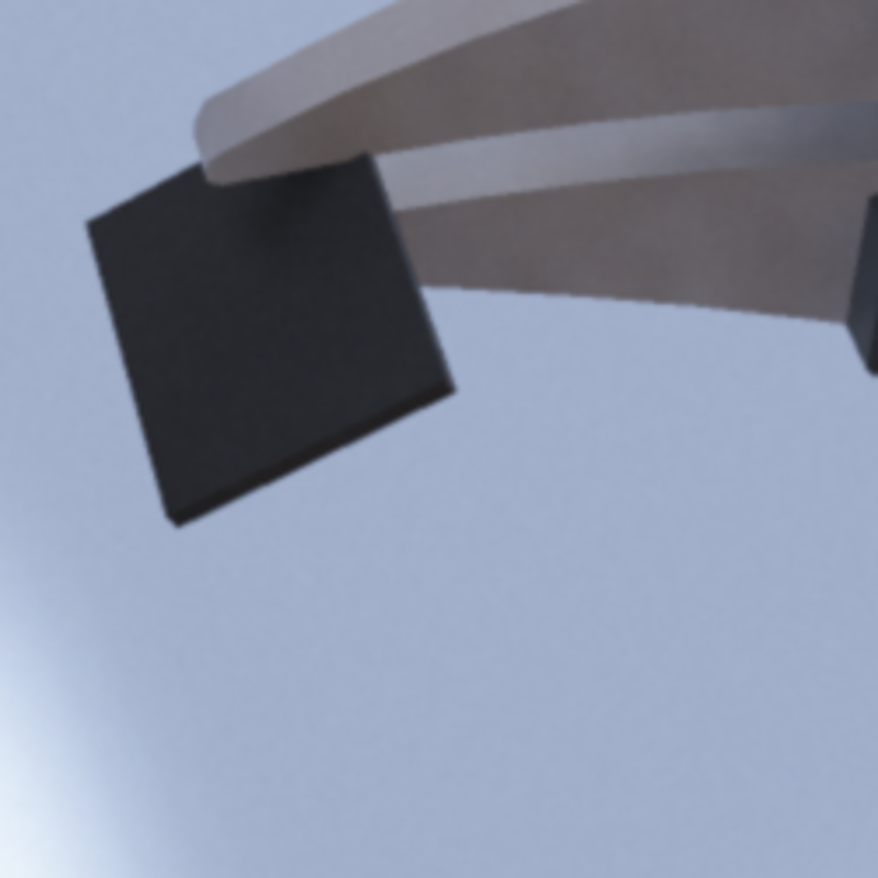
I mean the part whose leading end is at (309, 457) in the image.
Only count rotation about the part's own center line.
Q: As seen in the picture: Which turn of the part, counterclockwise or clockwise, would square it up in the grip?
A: Clockwise

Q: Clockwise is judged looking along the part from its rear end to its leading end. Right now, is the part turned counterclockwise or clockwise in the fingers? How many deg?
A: 25 degrees clockwise
